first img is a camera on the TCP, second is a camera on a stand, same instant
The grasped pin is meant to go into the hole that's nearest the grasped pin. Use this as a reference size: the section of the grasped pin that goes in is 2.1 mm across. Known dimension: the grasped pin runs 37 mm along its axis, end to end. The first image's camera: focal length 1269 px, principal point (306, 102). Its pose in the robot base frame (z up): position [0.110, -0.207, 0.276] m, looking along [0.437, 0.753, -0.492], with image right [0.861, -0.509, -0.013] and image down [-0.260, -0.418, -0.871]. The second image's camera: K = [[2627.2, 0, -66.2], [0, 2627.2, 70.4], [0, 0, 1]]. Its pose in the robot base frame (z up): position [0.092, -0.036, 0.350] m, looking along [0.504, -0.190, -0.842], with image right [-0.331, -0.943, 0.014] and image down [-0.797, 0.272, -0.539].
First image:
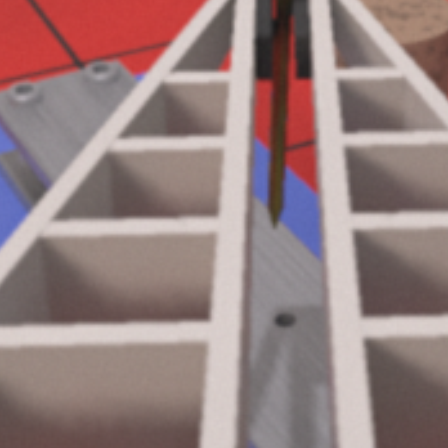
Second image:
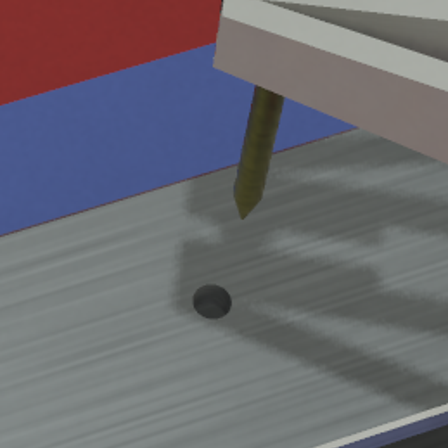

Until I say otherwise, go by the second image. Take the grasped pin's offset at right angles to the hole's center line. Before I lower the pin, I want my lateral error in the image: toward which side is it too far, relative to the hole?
The right.
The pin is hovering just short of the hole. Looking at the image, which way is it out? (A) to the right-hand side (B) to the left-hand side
A
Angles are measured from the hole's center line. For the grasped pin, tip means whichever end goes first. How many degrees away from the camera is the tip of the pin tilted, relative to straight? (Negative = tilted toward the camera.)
-3°
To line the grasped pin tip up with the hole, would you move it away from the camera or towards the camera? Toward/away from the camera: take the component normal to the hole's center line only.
away
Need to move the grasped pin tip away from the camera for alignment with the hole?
yes
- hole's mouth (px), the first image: (285, 320)
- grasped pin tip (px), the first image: (274, 228)
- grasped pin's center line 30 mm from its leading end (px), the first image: (283, 14)
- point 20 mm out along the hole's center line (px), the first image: (281, 194)
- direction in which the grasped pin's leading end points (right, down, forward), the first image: [-0.05, 0.87, 0.49]
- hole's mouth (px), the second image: (212, 301)
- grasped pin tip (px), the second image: (242, 217)
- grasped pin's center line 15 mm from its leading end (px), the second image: (268, 98)
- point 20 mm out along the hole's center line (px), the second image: (240, 171)
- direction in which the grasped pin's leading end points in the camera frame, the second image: [-0.02, 0.59, 0.81]
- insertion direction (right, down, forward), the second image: [-0.01, 0.54, 0.84]
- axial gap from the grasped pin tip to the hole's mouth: 15.4 mm
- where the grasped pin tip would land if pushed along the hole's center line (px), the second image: (220, 315)
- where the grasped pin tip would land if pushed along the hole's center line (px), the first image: (277, 324)
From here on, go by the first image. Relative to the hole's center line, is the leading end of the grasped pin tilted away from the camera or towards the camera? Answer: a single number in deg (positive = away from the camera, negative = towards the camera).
0
